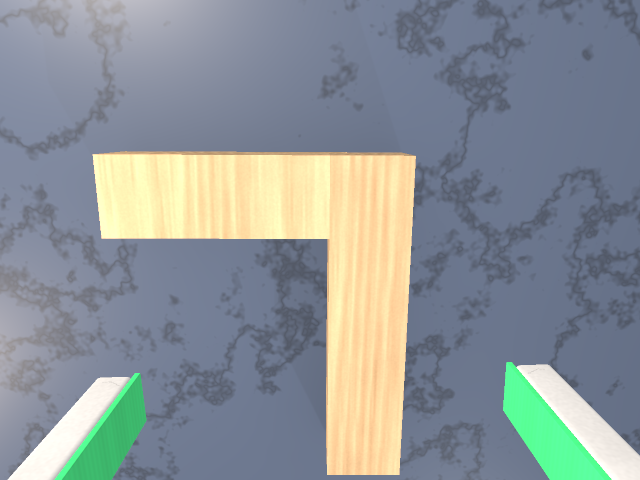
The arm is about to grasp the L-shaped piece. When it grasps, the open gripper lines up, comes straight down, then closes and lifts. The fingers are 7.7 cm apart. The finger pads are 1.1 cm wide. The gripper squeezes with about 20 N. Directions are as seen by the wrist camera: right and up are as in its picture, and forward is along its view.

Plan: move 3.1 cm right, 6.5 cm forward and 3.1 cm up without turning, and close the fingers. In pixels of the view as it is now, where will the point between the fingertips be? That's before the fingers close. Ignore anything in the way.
[409, 244]

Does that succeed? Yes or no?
Yes

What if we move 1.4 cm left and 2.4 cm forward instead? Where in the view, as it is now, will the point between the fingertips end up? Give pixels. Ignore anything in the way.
[271, 361]

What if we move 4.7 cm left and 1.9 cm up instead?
[106, 300]

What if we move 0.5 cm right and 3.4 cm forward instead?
[339, 352]

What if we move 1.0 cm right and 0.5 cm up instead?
[371, 367]
